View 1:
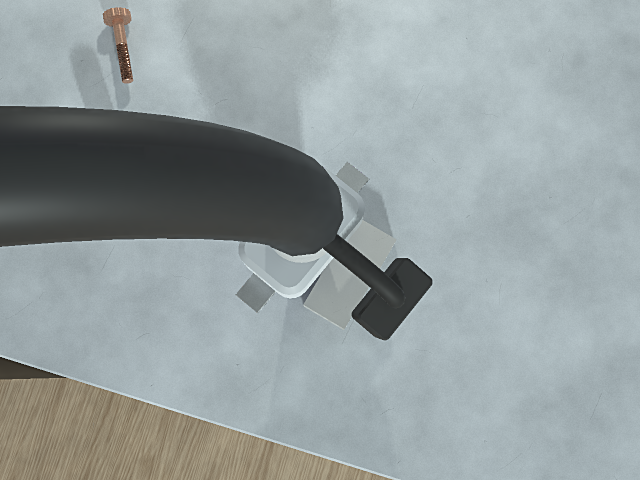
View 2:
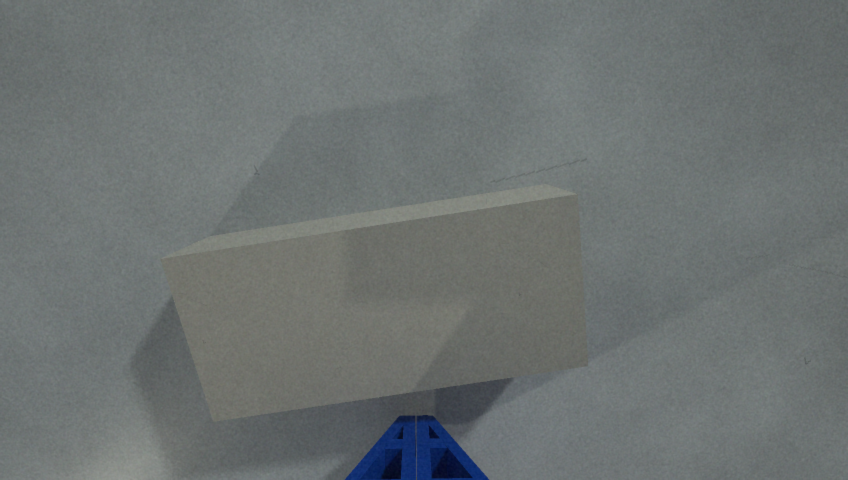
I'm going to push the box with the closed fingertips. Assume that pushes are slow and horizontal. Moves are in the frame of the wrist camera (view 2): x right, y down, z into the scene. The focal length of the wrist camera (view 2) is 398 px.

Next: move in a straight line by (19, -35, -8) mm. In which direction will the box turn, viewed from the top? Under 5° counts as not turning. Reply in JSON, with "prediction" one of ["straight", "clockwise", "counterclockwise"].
{"prediction": "counterclockwise"}
